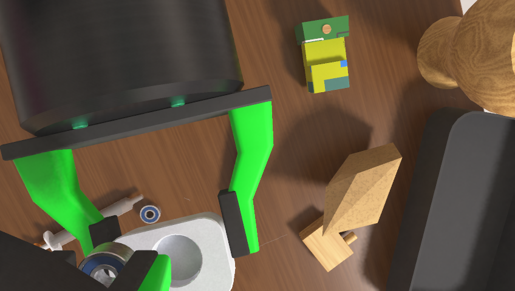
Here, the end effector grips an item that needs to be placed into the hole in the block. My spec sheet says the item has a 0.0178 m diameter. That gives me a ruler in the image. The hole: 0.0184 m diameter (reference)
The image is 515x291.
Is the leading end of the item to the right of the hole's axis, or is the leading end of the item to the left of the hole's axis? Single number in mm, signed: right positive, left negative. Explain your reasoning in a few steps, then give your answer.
Leading end at (113, 267), hole at (175, 260)
Gap along the axis ≈ 12.8 mm
Pushed straight in, it lands at (126, 258)
Its miss has a component of 49.4 px left
Scale that way ≈ 2.8 px/mm
Offset = 49.4 / 2.8 = 17.6 mm
Answer: -17.6
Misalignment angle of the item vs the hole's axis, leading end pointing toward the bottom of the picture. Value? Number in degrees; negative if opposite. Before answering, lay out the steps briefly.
Leading end at (113, 267)
10 mm back along its center line: (101, 283)
If it were straight, that would be at (101, 276)
The difference has a component of 7.4 px toward the bottom of the picture
At about 3.41 px/mm, that's 7.4 / 3.41 = 2.2 mm
Its tail end leans asin(2.2 / 10) = 13° that way, so its leading end points toward the top of the picture
Answer: -13
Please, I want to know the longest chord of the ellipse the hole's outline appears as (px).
52 px
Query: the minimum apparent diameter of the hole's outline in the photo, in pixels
50 px
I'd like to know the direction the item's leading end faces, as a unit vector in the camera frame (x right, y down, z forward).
[-0.01, -0.15, 0.99]
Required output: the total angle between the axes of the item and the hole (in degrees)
13°
